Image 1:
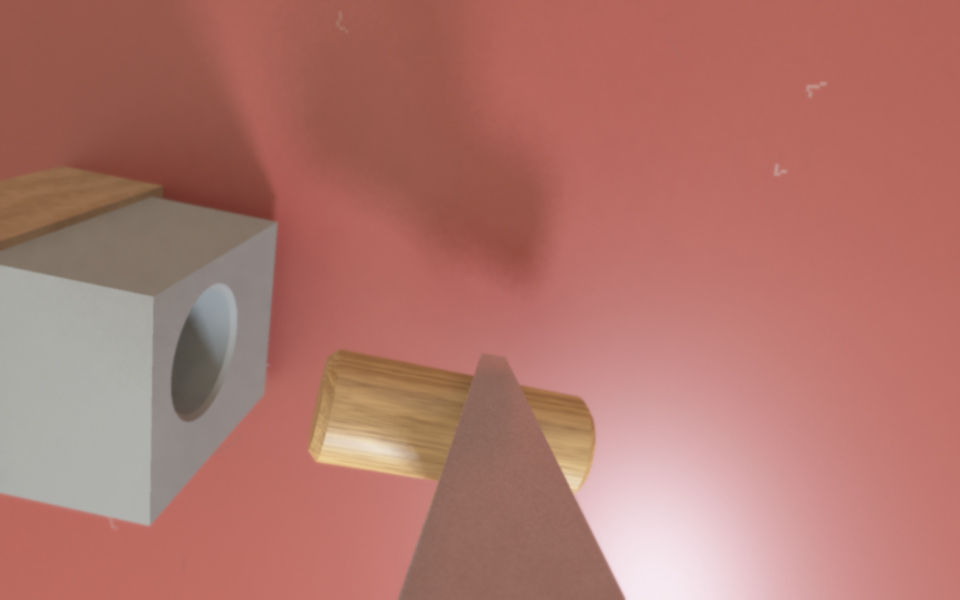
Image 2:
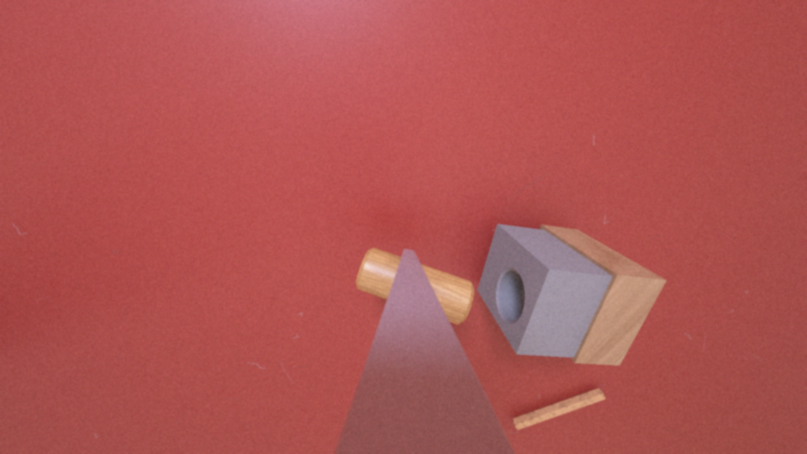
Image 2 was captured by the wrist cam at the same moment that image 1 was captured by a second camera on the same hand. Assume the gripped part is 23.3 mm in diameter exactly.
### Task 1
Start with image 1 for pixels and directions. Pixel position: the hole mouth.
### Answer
[206, 352]
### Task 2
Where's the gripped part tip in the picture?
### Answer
[318, 402]
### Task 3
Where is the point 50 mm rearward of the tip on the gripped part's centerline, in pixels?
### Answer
[543, 443]
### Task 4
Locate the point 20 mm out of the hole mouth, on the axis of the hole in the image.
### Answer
[294, 370]
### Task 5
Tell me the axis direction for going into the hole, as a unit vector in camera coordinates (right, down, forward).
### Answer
[-0.98, -0.20, 0.04]
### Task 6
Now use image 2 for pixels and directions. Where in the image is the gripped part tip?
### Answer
[467, 303]
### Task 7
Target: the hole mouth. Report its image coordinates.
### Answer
[509, 295]
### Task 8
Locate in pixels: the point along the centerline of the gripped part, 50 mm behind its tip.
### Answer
[376, 271]
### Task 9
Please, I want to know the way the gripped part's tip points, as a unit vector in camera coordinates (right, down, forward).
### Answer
[0.95, 0.32, -0.05]
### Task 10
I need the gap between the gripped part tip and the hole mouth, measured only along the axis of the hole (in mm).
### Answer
29 mm
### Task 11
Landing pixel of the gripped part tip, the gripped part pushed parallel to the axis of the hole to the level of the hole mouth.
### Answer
[518, 307]
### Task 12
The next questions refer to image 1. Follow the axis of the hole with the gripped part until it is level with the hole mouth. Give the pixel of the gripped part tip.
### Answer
[180, 373]
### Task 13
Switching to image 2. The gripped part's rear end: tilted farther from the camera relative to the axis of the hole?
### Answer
yes
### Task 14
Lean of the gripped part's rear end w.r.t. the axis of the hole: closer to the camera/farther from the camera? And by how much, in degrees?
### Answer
farther, 9 degrees
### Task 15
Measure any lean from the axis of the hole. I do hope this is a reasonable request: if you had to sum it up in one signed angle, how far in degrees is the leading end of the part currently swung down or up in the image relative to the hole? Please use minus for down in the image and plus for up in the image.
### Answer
-14°
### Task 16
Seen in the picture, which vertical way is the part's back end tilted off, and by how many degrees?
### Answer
Up, 14°
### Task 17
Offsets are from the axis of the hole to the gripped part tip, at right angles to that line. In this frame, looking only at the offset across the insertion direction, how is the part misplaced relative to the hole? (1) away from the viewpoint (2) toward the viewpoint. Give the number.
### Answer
2
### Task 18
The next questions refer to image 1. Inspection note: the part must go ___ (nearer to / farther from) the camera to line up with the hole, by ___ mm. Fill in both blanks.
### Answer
Farther from, 10 mm
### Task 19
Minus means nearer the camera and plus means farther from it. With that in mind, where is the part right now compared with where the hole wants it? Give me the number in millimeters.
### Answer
-10 mm
